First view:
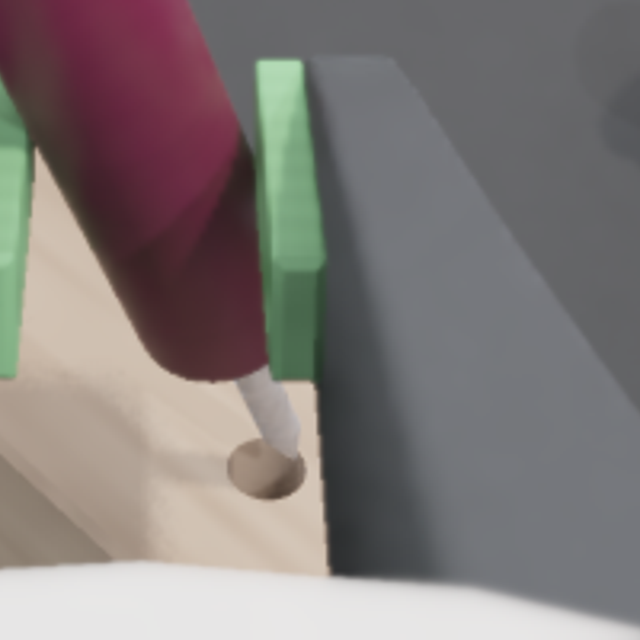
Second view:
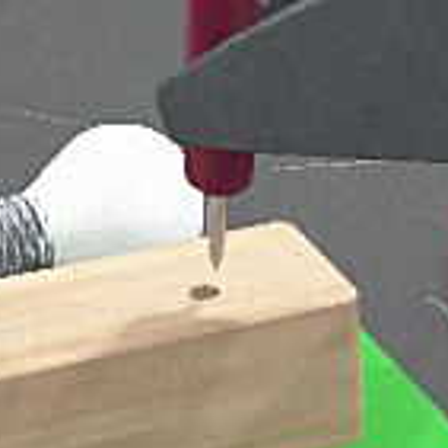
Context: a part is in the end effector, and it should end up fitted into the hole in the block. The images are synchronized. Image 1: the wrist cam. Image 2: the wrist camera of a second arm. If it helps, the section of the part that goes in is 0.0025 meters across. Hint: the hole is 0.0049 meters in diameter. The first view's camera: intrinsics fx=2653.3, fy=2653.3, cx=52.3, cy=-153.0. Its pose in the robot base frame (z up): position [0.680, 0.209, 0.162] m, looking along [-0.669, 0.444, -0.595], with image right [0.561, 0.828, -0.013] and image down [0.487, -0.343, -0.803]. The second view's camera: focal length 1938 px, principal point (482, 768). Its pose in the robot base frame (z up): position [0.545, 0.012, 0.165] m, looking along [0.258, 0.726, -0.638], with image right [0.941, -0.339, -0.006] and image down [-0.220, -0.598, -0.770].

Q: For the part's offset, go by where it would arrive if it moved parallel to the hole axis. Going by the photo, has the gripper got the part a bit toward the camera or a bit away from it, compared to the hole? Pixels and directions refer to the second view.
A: A bit away from the camera, 0.7 mm.

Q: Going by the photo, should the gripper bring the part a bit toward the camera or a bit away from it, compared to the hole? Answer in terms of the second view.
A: A bit toward the camera, 0.7 mm.

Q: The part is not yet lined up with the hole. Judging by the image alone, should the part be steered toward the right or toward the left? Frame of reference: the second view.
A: Toward the left

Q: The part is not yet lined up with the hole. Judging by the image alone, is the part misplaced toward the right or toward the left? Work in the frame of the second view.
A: Toward the right

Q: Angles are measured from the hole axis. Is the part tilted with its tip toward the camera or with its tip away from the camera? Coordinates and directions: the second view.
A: It's tilted 20° with its tip away from the camera.

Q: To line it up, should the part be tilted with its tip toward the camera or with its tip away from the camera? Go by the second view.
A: Tilt it 20° with its tip toward the camera.

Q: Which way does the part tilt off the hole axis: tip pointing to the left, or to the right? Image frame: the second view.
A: left
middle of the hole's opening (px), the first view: (266, 468)
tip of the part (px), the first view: (294, 456)
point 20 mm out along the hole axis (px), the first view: (278, 236)
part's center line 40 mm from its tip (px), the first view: (117, 89)
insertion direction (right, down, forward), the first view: [0.01, 0.80, 0.60]
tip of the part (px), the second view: (215, 270)
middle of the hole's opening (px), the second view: (203, 292)
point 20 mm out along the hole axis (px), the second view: (190, 162)
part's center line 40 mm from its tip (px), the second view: (222, 45)
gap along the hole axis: 3.0 mm
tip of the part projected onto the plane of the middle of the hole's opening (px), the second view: (217, 289)
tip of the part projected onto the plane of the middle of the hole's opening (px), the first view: (291, 490)

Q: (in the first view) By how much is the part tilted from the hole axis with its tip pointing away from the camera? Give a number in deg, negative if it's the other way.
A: 15

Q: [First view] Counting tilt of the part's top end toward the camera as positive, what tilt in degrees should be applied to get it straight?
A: -15°
